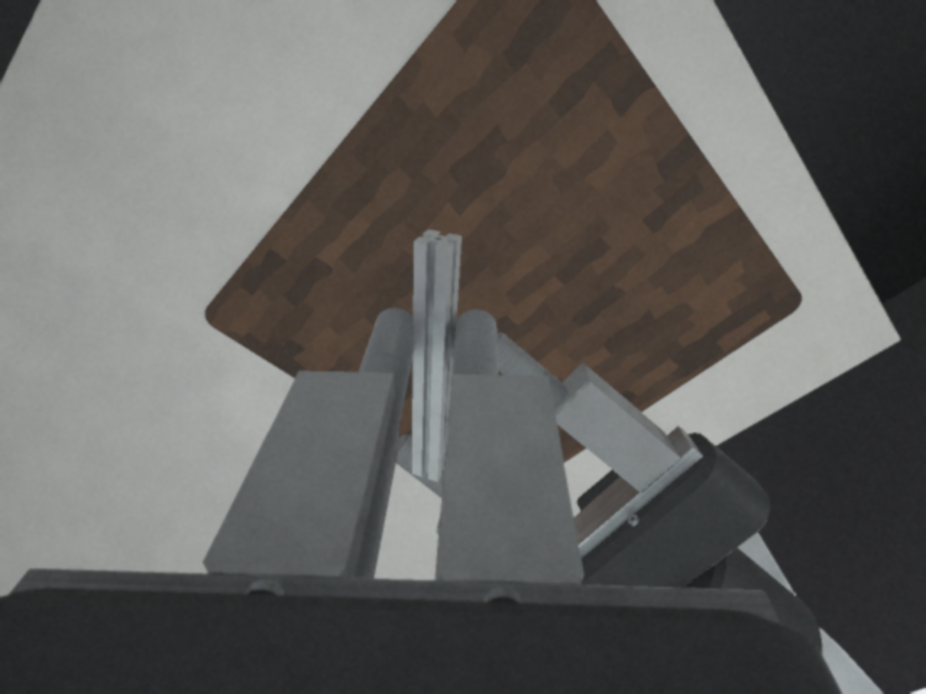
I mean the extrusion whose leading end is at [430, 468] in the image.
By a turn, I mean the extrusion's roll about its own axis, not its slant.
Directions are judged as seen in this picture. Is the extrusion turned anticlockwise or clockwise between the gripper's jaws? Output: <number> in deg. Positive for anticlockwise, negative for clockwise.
-18
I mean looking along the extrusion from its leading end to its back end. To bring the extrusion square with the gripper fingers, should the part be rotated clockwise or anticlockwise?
clockwise
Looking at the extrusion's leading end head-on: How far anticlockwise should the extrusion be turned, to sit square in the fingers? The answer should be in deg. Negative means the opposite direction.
-18
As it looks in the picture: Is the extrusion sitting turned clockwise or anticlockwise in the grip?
clockwise
